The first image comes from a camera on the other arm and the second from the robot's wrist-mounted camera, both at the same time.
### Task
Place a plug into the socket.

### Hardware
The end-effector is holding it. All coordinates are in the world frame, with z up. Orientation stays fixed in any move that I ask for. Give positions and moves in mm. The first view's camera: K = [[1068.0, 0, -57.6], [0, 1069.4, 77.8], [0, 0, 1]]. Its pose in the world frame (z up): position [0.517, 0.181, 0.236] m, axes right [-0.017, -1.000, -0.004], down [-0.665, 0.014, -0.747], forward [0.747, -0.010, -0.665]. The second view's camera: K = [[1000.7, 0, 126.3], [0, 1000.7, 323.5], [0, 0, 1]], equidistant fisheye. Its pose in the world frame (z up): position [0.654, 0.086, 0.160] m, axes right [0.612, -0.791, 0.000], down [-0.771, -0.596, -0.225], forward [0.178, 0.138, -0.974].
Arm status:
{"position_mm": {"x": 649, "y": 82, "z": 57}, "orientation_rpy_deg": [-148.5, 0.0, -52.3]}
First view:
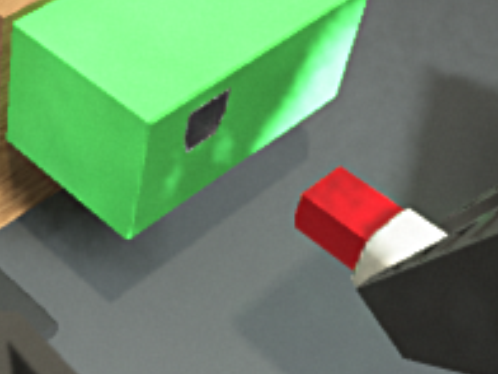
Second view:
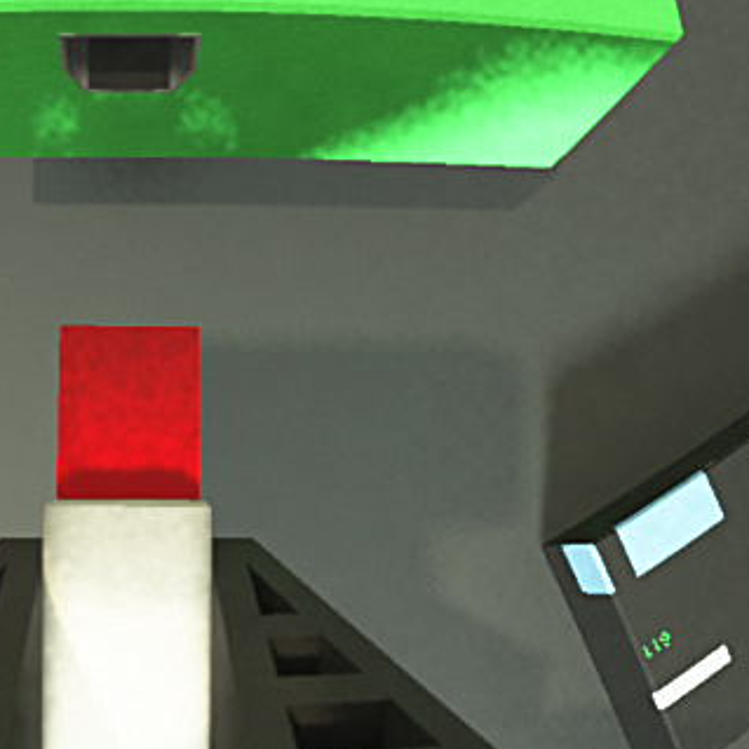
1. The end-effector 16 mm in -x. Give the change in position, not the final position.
{"x": -16, "y": 0, "z": 0}
